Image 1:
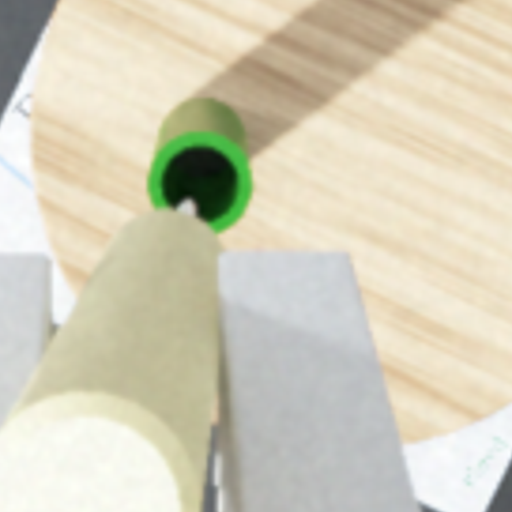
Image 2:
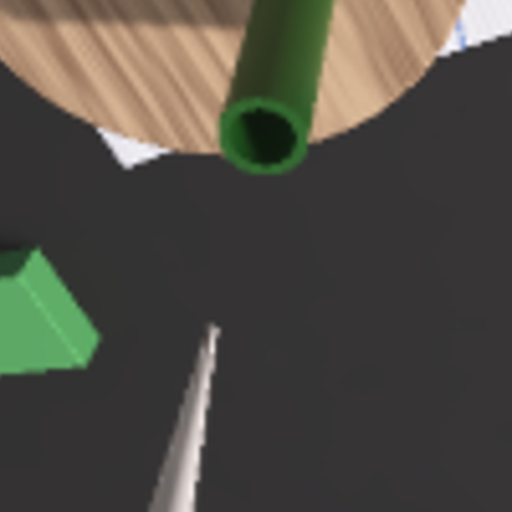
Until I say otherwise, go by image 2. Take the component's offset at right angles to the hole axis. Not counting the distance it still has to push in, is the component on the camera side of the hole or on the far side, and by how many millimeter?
On the far side, 3.6 mm.
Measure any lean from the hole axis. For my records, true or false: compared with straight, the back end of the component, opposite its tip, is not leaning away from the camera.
False
